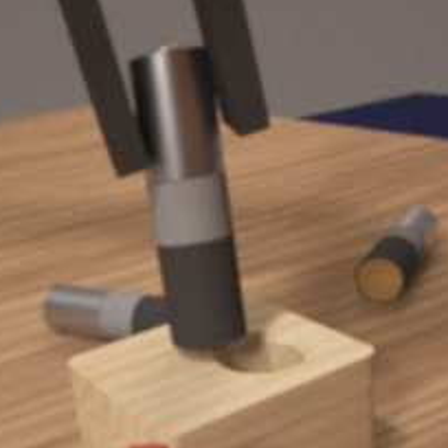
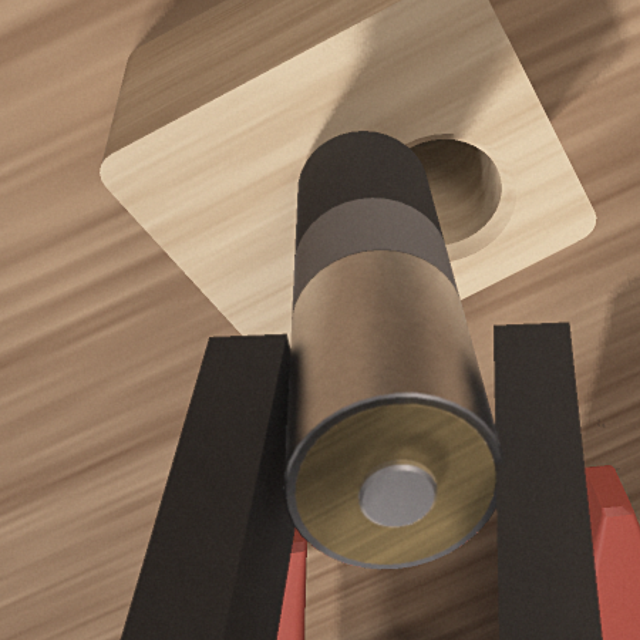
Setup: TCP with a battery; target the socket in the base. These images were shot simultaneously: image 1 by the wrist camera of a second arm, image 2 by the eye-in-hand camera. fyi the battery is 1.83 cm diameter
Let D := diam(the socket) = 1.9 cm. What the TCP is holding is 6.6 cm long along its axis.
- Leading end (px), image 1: [209, 338]
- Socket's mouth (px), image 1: [261, 351]
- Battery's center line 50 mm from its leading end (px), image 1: [177, 124]
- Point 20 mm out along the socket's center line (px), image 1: [256, 271]
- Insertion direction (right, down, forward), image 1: [0.11, 0.91, 0.41]
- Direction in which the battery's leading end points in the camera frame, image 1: [0.16, 0.96, 0.25]
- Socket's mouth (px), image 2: [442, 201]
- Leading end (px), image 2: [363, 191]
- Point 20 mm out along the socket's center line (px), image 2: [464, 281]
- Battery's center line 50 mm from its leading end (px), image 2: [386, 387]
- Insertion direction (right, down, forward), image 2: [-0.22, -0.58, 0.78]
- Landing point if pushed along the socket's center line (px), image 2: [362, 180]
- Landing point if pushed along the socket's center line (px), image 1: [210, 349]

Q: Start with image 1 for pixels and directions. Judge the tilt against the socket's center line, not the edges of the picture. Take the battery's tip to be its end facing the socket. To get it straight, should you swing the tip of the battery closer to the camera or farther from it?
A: farther

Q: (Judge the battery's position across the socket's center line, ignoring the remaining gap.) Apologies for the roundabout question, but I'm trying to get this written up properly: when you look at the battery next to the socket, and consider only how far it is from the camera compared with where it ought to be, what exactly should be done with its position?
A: Move it closer to the camera

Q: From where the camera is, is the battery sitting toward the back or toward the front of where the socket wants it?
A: back

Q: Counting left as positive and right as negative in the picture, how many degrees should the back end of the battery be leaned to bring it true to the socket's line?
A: -3°
